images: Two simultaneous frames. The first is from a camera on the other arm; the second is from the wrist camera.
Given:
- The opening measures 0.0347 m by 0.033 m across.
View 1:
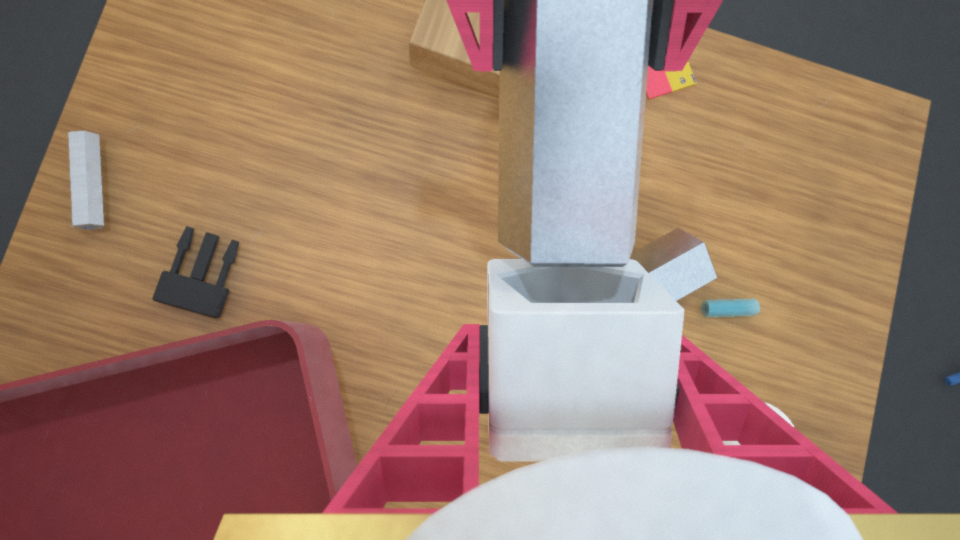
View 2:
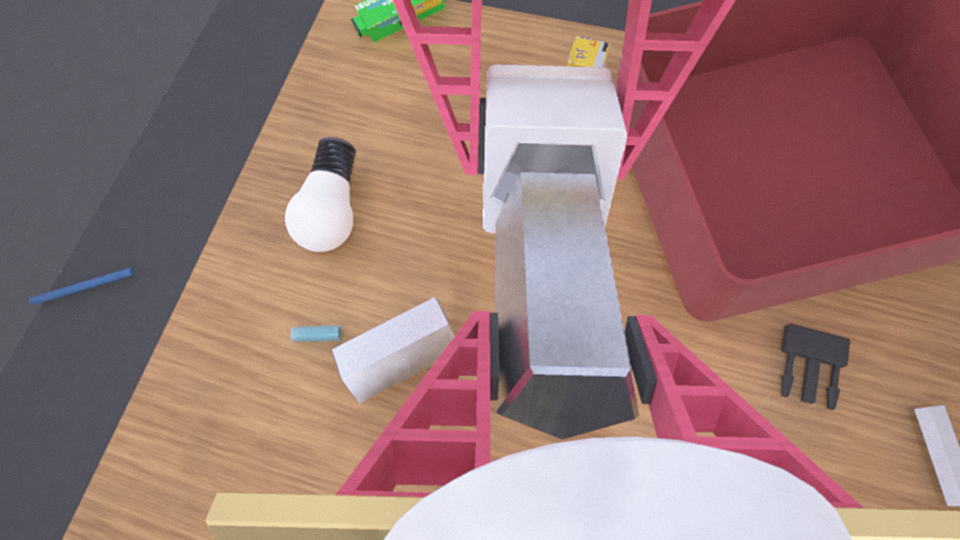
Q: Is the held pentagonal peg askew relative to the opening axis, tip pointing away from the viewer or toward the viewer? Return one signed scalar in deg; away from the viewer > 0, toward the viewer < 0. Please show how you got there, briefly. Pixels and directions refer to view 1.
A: If it were straight, the held pentagonal peg would be seen about 76° from end-on
It's seen about 76° from end-on
Its rear end leans 76 - 76 = 0°
Answer: 0
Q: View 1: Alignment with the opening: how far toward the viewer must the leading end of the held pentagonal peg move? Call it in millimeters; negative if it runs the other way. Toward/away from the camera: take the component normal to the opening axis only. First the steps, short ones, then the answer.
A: View 1: tip at [569, 252], opening at [573, 281]
View 2: tip at [551, 208], opening at [549, 185]
Let g be the gap along the axis, d the offset away from view 1's camera, and s the offset to the right in view 1
s ≈ -1.3 mm
In view 1 it looks 7.1 mm out along the axis: 0.96 g + 0.29 d = 7.1
In view 2 it looks 7.0 mm out along the axis: 0.64 g + 0.72 d - 0.26 s = 7.0
Solving: g = 6.3 mm, d = 3.7 mm
Answer: 3.7
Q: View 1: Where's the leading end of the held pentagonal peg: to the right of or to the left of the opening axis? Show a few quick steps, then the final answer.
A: Tip at [569, 252], opening at [573, 281]
Gap along the axis ≈ 6.3 mm
Pushed straight in, it lands at [568, 276]
Its miss has a component of 5.3 px to the left
Scale that way ≈ 4.17 px/mm
Offset = 5.3 / 4.17 = 1.3 mm
Answer: Left
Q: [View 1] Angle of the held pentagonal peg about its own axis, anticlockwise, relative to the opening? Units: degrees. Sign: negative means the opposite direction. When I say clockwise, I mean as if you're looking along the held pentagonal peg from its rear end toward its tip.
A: 0
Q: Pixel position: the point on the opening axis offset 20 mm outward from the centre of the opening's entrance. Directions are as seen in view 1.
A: [577, 198]
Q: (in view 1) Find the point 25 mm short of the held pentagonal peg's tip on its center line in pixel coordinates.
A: [574, 147]
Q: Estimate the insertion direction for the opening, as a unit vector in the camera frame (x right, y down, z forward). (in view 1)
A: [0.00, 0.96, 0.28]
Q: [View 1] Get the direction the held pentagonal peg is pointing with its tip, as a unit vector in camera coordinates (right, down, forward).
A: [0.00, 0.96, 0.28]
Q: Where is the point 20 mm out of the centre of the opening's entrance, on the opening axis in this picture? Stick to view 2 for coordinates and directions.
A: [554, 230]
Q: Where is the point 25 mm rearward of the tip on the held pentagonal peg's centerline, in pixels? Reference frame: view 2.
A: [557, 268]
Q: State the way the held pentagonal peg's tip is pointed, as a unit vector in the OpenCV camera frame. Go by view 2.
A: [0.02, -0.74, 0.67]
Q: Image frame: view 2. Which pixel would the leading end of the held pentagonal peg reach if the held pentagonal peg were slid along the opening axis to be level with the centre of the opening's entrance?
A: [550, 195]
